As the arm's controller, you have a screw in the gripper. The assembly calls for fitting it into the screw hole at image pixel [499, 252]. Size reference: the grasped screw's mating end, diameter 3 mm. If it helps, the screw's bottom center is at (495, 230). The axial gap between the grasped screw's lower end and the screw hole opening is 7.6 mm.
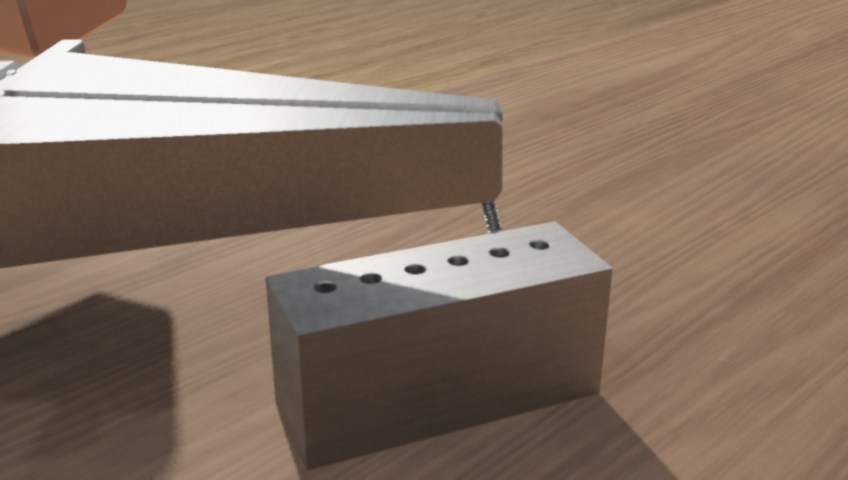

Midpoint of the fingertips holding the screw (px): (502, 149)
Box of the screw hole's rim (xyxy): [489, 247, 510, 257]
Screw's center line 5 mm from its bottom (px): (489, 209)
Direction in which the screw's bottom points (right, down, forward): [0.25, 0.88, 0.42]
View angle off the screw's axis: 64.9°
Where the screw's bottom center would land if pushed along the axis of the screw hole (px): (493, 263)

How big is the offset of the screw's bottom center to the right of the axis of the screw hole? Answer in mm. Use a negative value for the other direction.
-1.2

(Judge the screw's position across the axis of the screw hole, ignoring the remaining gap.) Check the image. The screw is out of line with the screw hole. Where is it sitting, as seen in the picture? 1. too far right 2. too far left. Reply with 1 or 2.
2

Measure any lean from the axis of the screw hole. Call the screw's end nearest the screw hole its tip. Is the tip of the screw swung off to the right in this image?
Yes.

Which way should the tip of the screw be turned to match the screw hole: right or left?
Left

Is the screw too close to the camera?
Yes.
